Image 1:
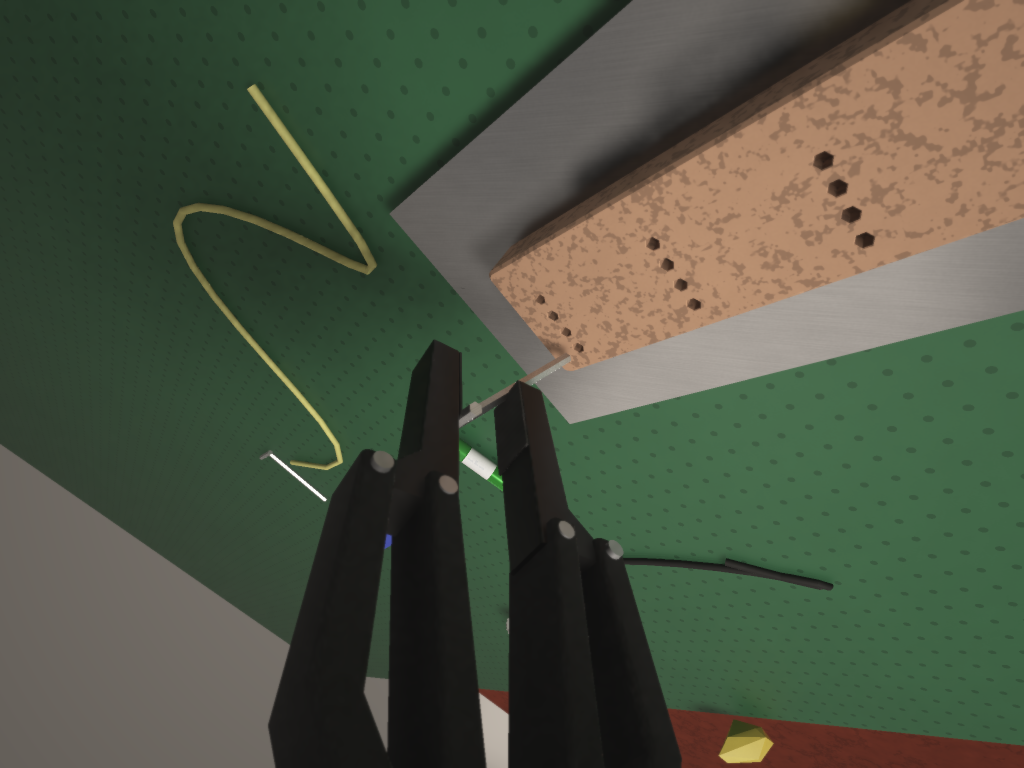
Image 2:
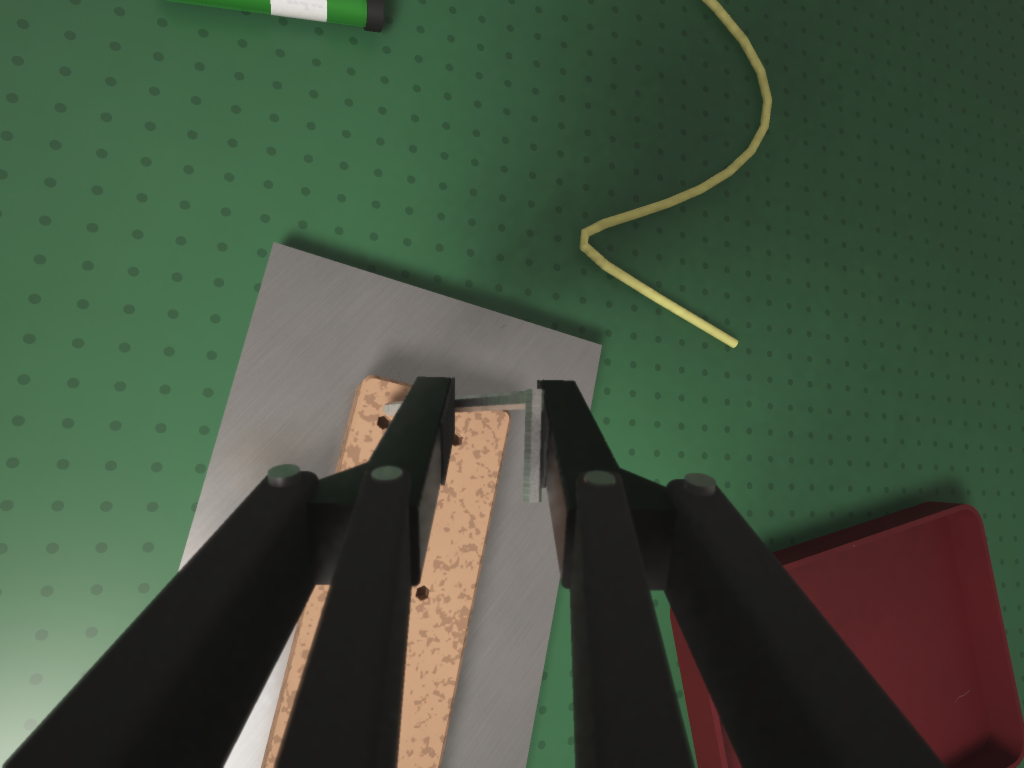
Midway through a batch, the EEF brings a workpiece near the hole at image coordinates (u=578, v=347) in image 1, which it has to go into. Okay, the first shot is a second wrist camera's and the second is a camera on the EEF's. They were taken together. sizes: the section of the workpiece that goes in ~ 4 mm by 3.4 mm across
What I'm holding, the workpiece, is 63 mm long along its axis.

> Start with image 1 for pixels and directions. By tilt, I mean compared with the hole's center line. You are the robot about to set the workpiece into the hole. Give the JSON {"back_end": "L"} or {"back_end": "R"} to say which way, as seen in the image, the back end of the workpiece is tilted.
{"back_end": "L"}
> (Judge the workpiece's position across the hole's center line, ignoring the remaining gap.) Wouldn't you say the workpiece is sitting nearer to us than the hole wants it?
No
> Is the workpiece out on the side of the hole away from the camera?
Yes
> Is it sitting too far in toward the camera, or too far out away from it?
Too far out away from it
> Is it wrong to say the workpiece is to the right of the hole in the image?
Yes
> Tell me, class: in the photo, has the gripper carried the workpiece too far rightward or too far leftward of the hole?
It has carried it too far leftward.
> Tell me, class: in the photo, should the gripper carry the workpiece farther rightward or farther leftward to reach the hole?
It should carry it farther rightward.
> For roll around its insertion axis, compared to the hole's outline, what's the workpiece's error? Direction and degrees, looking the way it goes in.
Counterclockwise 11°
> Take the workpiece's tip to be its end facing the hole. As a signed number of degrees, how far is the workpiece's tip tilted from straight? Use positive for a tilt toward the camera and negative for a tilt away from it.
-8°
